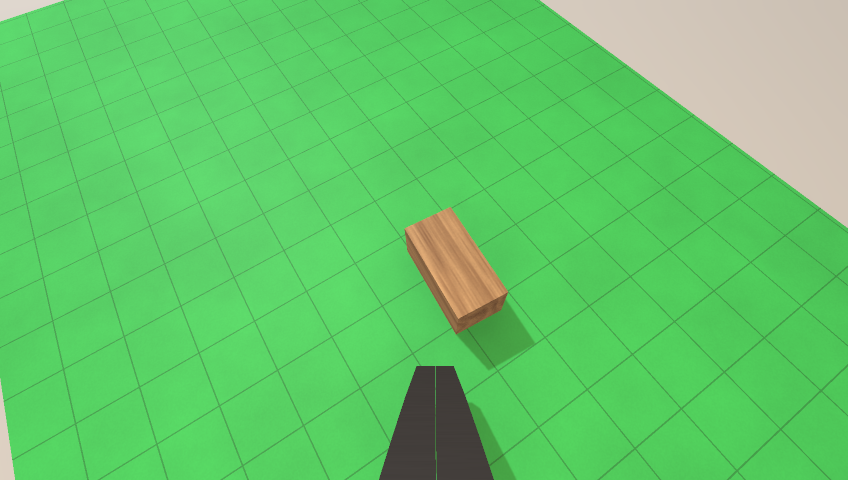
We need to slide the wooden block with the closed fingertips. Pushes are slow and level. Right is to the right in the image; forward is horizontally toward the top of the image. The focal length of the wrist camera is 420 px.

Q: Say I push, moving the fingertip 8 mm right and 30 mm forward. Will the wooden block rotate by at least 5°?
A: Yes

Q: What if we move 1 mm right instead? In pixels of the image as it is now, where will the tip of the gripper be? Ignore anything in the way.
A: [436, 377]

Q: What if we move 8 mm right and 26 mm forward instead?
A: [454, 315]

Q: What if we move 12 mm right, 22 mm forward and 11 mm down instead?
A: [461, 331]

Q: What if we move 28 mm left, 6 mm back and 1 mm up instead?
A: [363, 391]

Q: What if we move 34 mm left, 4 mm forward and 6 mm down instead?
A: [353, 369]

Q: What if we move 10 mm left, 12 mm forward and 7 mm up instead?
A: [410, 342]
